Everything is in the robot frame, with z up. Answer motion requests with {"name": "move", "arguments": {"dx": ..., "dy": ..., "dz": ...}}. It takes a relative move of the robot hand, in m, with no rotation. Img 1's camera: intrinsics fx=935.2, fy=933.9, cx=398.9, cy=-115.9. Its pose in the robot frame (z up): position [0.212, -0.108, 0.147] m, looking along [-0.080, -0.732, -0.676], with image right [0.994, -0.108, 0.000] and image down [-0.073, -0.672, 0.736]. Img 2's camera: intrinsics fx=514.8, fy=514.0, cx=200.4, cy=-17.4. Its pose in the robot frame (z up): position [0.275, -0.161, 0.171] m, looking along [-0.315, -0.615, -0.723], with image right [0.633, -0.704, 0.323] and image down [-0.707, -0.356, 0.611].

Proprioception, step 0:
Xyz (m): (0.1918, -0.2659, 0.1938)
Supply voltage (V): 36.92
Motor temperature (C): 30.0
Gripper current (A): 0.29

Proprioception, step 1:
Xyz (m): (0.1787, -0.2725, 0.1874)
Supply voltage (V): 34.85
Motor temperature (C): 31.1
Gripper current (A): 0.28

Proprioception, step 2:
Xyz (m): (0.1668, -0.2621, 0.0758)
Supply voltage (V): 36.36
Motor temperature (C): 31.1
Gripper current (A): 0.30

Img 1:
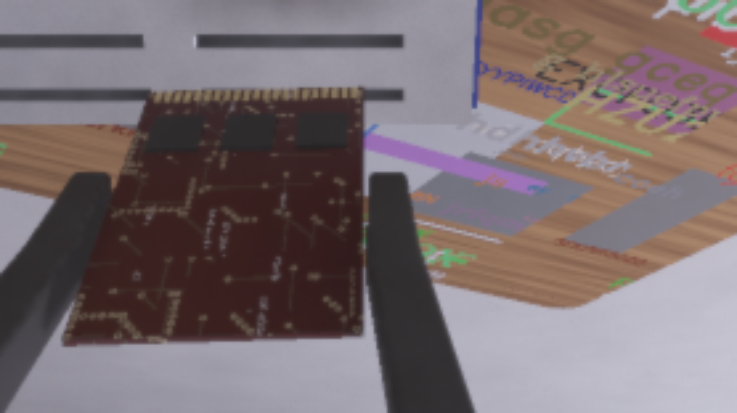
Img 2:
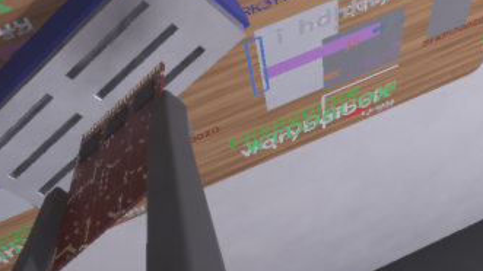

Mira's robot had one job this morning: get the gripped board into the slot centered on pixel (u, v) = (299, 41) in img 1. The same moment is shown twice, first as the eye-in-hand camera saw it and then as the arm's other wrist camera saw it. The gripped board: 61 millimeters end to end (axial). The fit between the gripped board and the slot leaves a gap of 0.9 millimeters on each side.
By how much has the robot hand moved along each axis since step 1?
(-0.0119, 0.0104, -0.1116)

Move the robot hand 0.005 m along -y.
{"name": "move", "arguments": {"dx": 0.0000, "dy": -0.0050, "dz": 0.0000}}

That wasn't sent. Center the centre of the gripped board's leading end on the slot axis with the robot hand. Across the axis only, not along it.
{"name": "move", "arguments": {"dx": 0.0073, "dy": -0.0003, "dz": -0.0002}}
